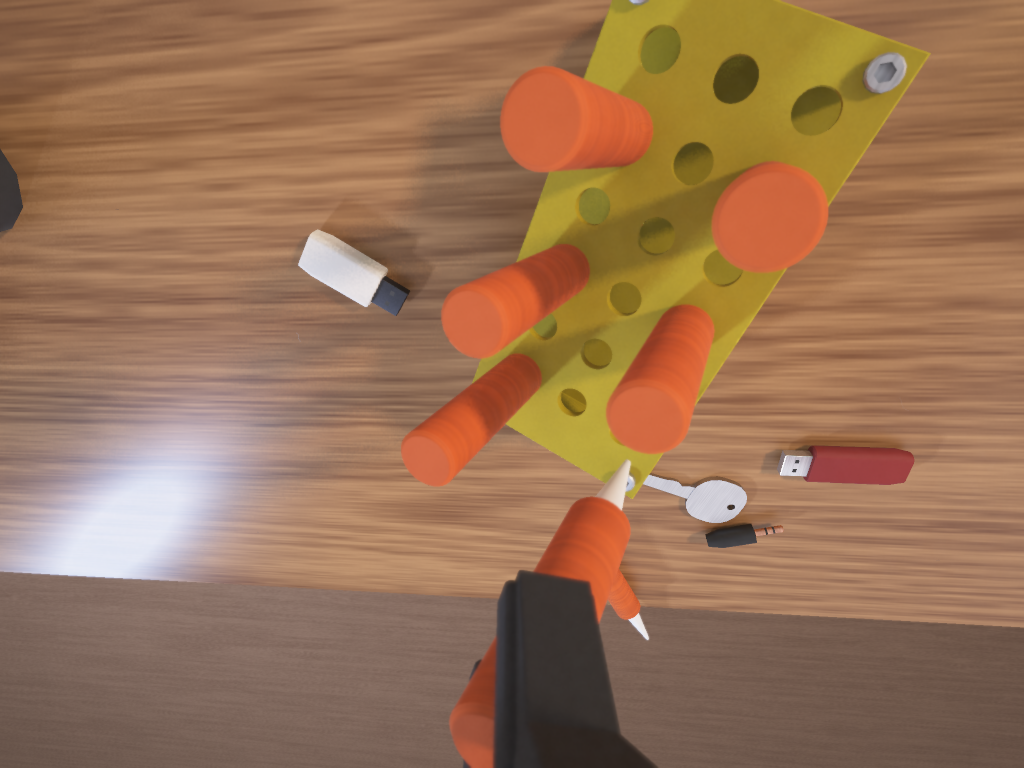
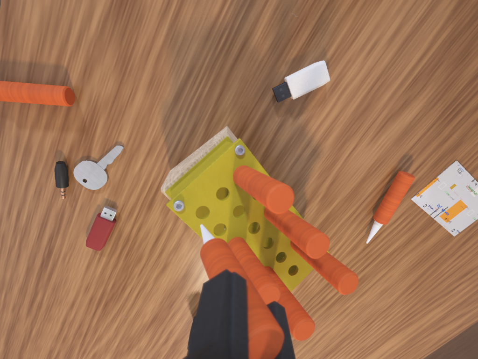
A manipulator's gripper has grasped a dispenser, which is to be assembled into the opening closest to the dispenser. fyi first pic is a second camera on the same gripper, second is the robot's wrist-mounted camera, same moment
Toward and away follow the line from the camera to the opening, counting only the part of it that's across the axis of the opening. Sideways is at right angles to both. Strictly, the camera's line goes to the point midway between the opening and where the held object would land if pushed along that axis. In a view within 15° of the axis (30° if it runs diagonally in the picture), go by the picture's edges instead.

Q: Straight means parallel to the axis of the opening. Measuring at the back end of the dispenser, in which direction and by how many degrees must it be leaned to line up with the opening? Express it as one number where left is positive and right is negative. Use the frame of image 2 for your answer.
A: +2°
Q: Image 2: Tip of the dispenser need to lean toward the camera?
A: No
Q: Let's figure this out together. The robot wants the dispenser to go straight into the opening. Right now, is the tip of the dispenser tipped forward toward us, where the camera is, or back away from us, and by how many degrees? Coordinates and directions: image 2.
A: Forward toward us, 2 degrees.
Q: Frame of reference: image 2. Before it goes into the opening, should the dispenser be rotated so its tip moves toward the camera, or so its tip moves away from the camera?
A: It should be rotated so its tip moves away from the camera.
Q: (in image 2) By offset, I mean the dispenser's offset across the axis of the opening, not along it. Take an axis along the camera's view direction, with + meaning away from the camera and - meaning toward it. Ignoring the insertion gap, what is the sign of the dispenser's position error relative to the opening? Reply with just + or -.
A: +
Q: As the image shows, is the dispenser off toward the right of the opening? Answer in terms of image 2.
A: No
